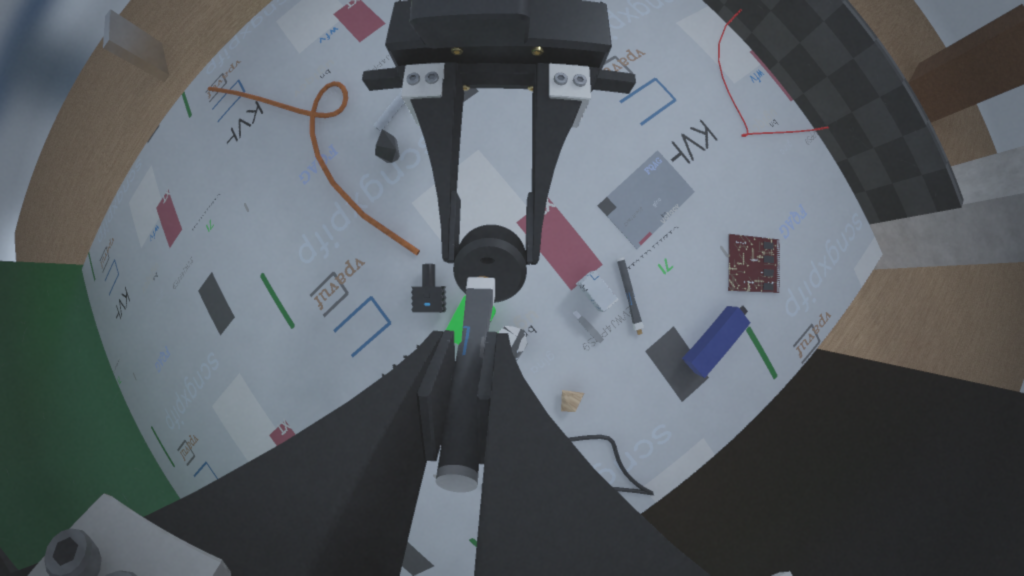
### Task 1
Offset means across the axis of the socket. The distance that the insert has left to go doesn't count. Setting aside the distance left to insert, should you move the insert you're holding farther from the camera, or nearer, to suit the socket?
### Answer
Farther
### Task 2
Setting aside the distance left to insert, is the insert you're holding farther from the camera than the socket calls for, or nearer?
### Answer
Nearer
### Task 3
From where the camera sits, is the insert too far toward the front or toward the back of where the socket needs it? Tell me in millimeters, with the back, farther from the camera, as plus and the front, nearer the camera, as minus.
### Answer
-3.2 mm
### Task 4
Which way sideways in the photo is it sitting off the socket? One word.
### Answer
left
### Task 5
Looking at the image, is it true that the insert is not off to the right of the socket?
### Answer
Yes
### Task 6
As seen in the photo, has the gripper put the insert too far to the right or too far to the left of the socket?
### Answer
It has put it too far to the left.
